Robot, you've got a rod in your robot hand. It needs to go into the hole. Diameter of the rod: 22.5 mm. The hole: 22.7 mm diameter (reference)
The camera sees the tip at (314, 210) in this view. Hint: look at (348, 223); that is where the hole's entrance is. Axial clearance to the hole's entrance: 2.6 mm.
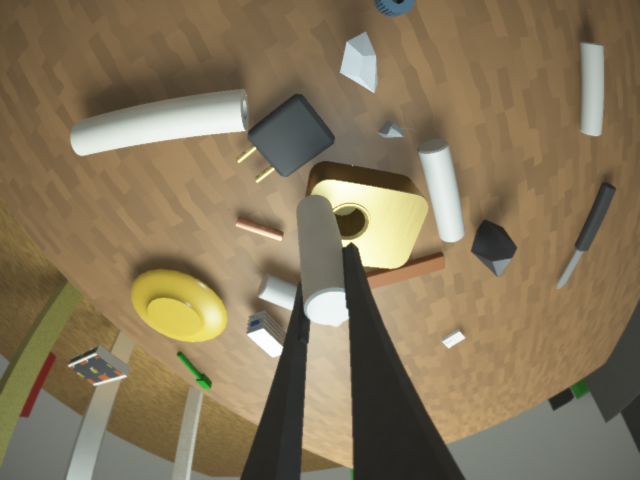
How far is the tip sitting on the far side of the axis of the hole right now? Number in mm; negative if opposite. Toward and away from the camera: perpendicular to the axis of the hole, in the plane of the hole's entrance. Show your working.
Tip at (314, 210), hole at (348, 223)
Gap along the axis ≈ 2.6 mm
Pushed straight in, it lands at (314, 208)
Its miss has a component of 21.4 px closer to the camera
Scale that way ≈ 1.36 px/mm
Offset = 21.4 / 1.36 = 15.7 mm
Answer: -15.7

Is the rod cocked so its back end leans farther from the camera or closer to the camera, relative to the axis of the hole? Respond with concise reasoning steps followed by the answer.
If it were straight, the rod would be seen about 29° from end-on
It's seen about 30° from end-on
Its back end leans 30 - 29 = 1° farther from the camera, so its tip points closer to the camera
Answer: Farther

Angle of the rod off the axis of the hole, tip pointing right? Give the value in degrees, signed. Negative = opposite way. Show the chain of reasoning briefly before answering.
Tip at (314, 210)
50 mm back along its center line: (323, 261)
If it were straight, that would be at (318, 260)
The difference has a component of 4.5 px right
At about 2.09 px/mm, that's 4.5 / 2.09 = 2.2 mm
Its back end leans asin(2.2 / 50) = 3° that way, so its tip points left
Answer: -3
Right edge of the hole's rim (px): (365, 220)
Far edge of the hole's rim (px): (350, 237)
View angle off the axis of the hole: 32 degrees
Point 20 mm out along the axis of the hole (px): (353, 241)
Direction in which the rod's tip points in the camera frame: [-0.10, -0.57, 0.81]
